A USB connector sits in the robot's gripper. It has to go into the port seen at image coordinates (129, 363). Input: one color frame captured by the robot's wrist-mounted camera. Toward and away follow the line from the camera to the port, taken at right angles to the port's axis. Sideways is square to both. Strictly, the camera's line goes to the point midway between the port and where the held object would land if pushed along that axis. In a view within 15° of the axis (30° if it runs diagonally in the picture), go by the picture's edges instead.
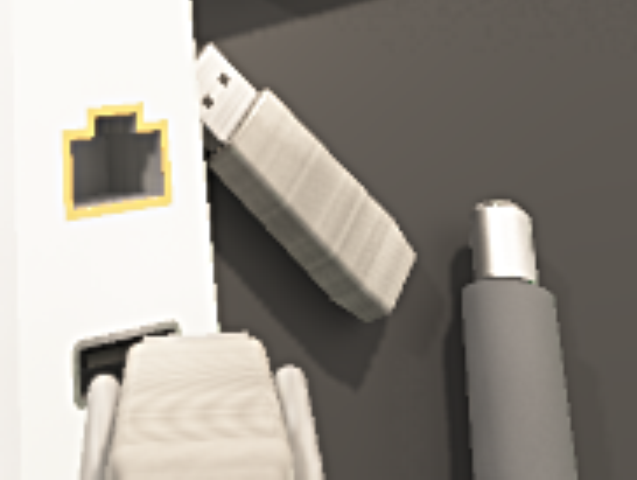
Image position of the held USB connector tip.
(196, 357)
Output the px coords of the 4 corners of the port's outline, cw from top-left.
(78, 349), (174, 327), (178, 376), (80, 401)
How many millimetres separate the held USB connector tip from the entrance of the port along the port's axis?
3.2 mm
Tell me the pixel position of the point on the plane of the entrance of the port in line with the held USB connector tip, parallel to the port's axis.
(181, 353)
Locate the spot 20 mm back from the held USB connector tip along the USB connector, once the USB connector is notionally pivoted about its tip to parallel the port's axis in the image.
(302, 385)
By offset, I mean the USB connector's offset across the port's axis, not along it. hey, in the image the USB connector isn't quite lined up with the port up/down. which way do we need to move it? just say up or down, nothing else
down
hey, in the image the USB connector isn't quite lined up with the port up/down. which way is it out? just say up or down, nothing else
up
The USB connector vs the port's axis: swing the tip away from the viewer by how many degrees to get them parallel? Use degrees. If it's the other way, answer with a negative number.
-28.5
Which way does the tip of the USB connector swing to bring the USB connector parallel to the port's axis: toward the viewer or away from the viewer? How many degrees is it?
28.5° toward
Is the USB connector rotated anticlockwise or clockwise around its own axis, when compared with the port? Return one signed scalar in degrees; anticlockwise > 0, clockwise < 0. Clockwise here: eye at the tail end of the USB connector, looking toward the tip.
-2.2
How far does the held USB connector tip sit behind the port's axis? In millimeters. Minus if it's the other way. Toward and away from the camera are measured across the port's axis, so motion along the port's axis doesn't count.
6.4
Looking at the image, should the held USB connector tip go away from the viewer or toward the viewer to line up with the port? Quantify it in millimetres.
6.4 mm toward
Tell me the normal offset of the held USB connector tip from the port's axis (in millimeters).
6.8
